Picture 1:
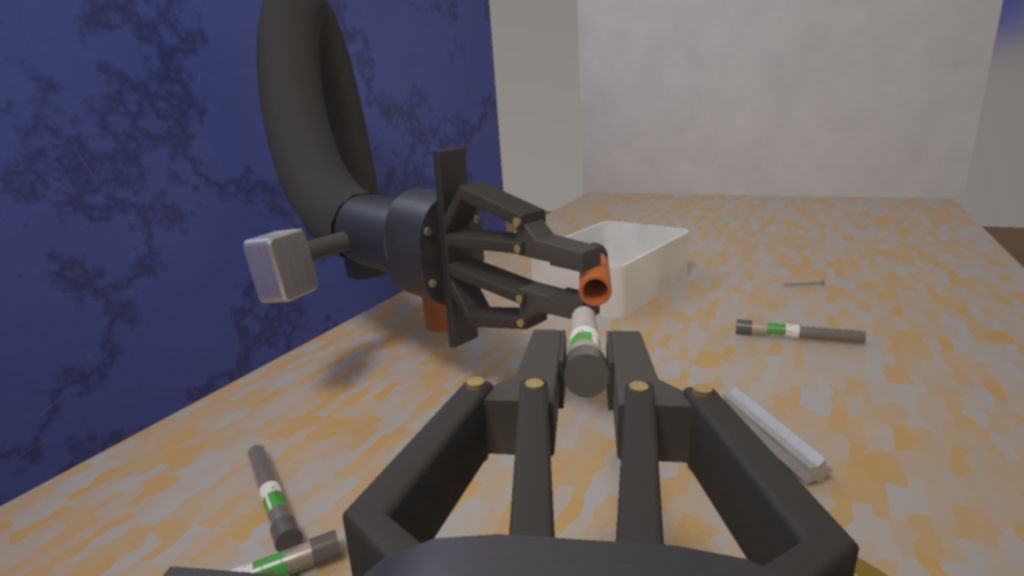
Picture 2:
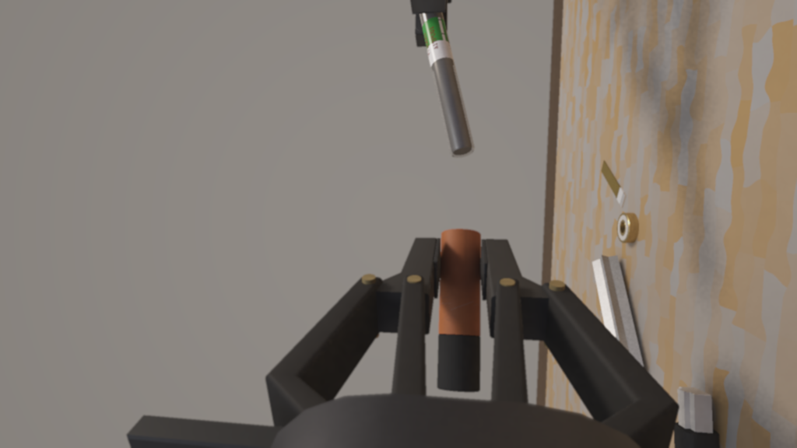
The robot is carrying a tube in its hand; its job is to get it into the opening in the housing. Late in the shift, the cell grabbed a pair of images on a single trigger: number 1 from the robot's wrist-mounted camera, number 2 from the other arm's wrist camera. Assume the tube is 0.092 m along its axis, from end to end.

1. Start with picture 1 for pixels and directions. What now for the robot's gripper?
Swing the tube's tail end 12 degrees away from the viewer, pivoting on its tip. Move the tube 5.6 mm to the right. Then slide it straight in.
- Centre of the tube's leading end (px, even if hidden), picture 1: (583, 318)
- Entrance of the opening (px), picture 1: (595, 290)
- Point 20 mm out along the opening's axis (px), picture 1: (595, 305)
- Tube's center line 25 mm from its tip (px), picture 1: (584, 329)
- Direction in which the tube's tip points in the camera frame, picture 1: [0.12, -0.13, 0.98]
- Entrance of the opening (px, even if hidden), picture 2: (460, 233)
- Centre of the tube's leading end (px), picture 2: (462, 152)
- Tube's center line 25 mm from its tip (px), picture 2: (451, 103)
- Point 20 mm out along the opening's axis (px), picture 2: (461, 189)
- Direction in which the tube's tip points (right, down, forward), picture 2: [0.16, 0.94, -0.29]
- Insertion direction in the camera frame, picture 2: [-0.05, 0.96, -0.26]
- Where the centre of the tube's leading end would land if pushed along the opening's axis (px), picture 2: (461, 230)
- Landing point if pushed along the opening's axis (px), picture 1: (584, 291)
